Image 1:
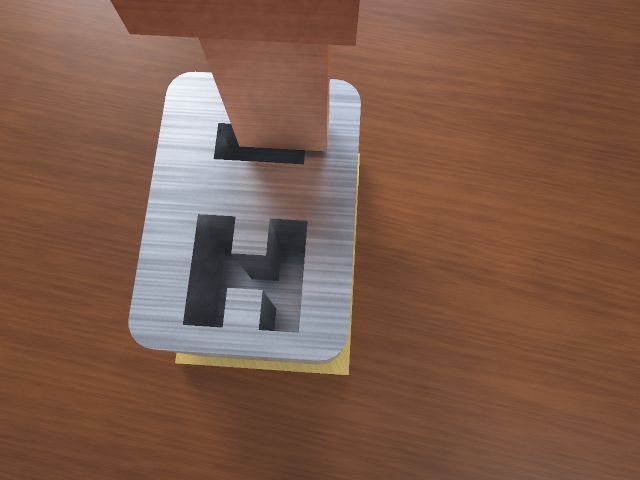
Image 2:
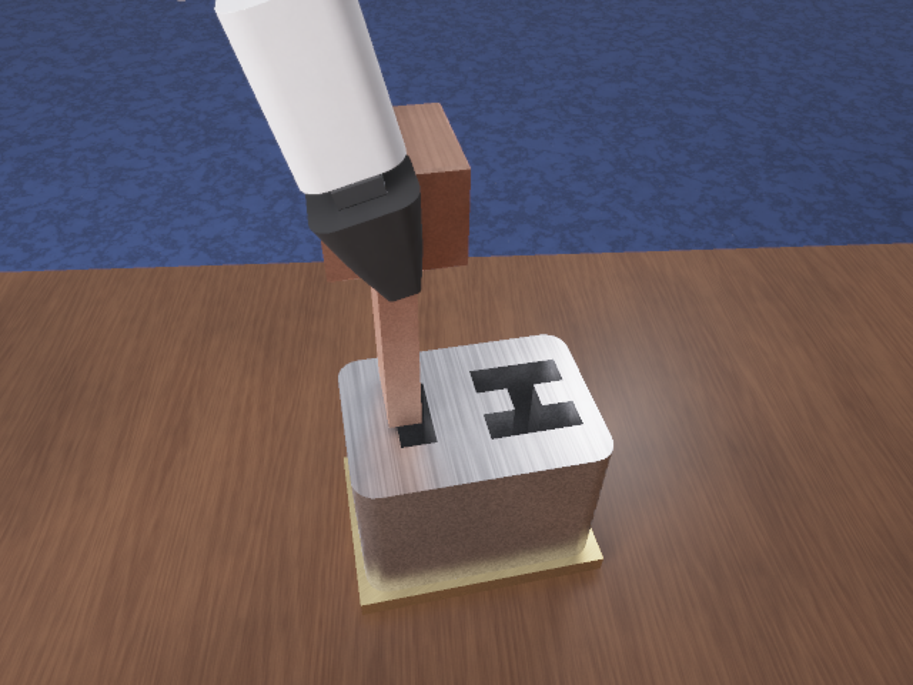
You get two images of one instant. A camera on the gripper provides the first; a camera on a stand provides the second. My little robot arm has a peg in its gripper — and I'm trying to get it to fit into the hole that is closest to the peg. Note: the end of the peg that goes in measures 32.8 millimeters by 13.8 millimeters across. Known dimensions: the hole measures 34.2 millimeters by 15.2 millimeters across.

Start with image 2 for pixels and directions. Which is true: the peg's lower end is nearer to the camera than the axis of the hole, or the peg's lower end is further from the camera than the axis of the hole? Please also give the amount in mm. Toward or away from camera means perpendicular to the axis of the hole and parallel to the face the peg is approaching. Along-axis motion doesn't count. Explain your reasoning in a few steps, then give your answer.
Image 2: tip at (399, 396), hole at (412, 414)
Image 1: tip at (284, 132), hole at (260, 143)
Let g be the gap along the axis, d the offset away from image 2's camera, and s the offset to the right in image 2
s ≈ -5.1 mm
In image 2 it looks 7.8 mm out along the axis: 0.66 g + 0.76 d + 0.01 s = 7.8
In image 1 it looks 1.7 mm out along the axis: 0.46 g - 0.4 d - 0.8 s = 1.7
Solving: g = 2.2 mm, d = 8.4 mm
=> further, 8.4 mm
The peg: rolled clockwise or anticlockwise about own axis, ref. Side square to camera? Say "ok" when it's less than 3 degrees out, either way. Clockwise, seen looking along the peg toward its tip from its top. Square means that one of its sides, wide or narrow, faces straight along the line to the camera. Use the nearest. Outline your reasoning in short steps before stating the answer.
Across its tip, its midline runs from (383, 399) to (415, 394)
Square to the camera, that would run from (383, 397) to (415, 395)
So it's rolled about 6° anticlockwise
=> anticlockwise
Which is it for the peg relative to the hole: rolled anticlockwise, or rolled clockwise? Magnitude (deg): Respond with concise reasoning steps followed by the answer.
Across its tip, its midline runs from (383, 399) to (415, 394)
Matched to the hole, that would run from (383, 399) to (415, 394)
So it's rolled about 0°
=> 0 degrees
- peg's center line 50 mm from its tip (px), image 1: (270, 48)
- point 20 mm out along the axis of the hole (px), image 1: (253, 116)
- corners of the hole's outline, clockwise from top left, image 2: (389, 387), (422, 382), (437, 442), (401, 448)
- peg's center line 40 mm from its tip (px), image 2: (394, 327)
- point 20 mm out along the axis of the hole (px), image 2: (410, 381)
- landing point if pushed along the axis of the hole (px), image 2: (399, 400)
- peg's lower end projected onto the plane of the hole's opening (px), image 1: (285, 134)
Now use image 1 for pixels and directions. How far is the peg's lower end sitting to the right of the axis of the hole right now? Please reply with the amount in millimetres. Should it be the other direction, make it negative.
9.8
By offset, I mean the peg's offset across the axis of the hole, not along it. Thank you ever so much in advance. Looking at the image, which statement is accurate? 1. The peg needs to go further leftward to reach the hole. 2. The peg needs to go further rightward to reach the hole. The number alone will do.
1
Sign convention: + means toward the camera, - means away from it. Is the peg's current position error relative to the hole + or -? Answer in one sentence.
The error is -.
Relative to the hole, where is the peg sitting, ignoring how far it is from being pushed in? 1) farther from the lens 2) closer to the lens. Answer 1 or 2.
1
